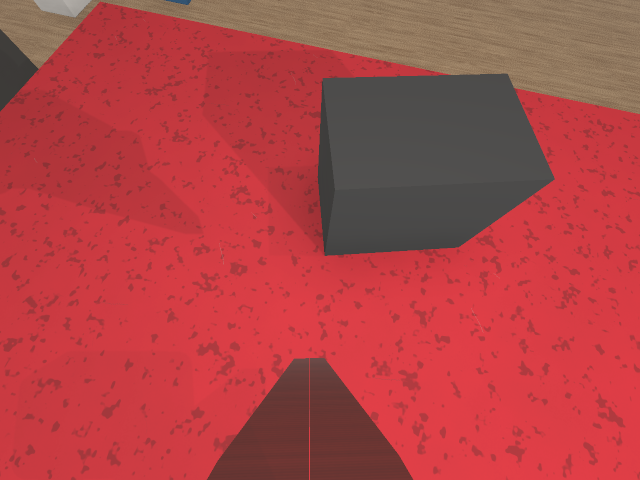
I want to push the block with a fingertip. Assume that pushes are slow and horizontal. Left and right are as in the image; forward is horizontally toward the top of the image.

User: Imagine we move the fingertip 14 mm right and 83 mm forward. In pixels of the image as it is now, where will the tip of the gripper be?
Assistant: (342, 173)

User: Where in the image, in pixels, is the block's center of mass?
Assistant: (402, 178)

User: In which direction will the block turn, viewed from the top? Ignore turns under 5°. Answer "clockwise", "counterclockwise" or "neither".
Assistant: clockwise

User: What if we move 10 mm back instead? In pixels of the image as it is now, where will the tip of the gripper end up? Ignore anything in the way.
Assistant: (308, 395)
